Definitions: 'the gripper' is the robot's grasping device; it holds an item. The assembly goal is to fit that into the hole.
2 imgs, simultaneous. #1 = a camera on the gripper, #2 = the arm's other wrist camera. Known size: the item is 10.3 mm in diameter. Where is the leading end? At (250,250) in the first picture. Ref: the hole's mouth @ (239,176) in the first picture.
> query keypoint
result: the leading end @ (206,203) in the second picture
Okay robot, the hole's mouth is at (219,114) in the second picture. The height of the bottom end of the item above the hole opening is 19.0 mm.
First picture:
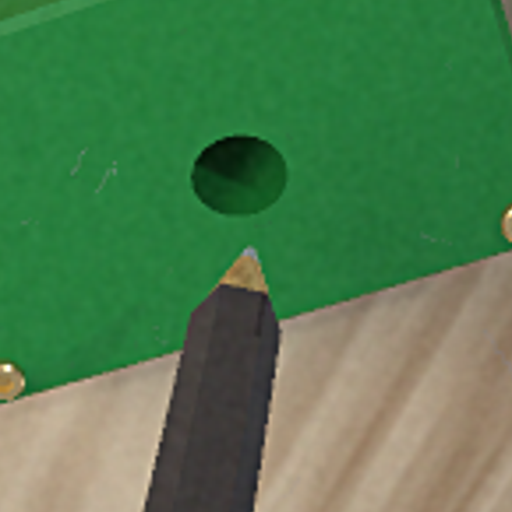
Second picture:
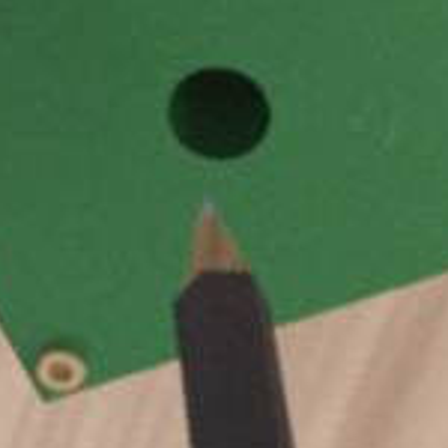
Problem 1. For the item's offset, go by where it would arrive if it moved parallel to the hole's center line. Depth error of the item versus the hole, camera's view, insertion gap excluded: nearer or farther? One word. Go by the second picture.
farther
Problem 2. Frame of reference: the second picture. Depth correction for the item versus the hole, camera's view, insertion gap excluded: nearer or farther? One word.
nearer
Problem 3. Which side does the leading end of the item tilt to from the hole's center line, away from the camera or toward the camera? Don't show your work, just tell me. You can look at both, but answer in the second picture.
toward
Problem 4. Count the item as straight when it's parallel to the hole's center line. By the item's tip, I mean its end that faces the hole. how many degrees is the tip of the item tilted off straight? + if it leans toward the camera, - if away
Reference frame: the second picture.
+6°
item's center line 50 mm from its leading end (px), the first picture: (205,480)
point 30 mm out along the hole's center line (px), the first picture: (254,316)
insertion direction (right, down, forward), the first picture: [-0.01, -0.55, 0.83]
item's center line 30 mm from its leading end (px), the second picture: (232,381)
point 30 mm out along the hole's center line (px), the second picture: (200,241)
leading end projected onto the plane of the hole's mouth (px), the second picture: (218,125)
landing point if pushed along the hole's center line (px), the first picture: (241,166)
